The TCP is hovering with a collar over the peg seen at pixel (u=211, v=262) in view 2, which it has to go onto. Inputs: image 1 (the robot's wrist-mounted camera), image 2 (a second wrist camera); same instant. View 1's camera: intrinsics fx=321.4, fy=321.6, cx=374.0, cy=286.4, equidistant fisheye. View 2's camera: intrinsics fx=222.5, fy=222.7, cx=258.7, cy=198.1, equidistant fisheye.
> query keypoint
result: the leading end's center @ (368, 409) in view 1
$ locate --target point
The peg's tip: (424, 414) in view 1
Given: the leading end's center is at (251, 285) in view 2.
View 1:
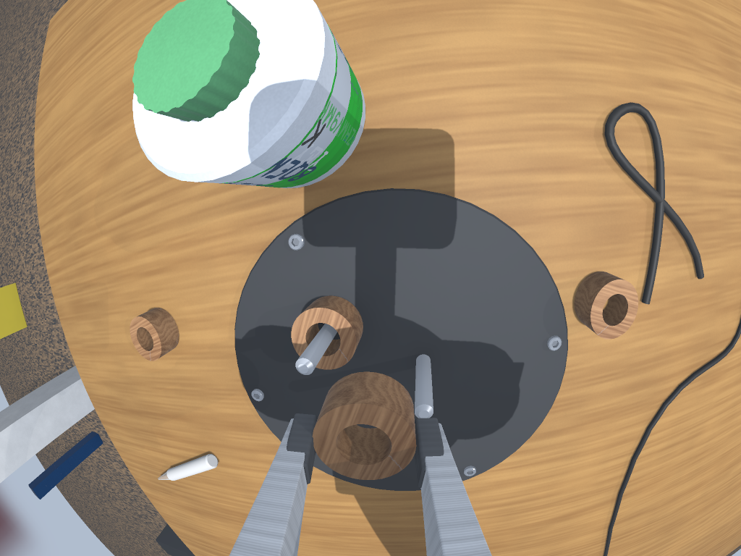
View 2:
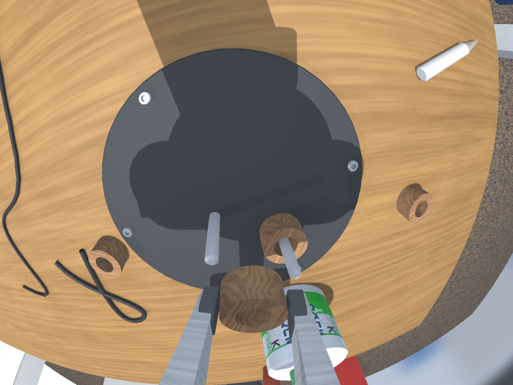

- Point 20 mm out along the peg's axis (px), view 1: (423, 457)
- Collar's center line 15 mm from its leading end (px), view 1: (364, 443)
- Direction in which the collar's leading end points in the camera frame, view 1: [0.07, -0.22, 0.97]
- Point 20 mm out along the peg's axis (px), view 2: (209, 299)
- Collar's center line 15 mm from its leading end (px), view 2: (253, 315)
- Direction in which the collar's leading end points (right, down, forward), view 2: [-0.07, -0.48, 0.87]
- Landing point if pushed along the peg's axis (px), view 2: (249, 271)
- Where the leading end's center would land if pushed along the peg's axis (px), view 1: (372, 393)
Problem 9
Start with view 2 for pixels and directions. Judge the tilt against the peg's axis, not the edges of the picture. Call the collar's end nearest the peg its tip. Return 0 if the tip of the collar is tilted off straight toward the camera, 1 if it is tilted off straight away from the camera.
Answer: 0
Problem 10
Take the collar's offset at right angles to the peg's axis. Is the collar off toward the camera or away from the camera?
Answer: away from the camera
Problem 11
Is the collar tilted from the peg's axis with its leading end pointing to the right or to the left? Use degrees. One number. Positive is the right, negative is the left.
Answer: +3
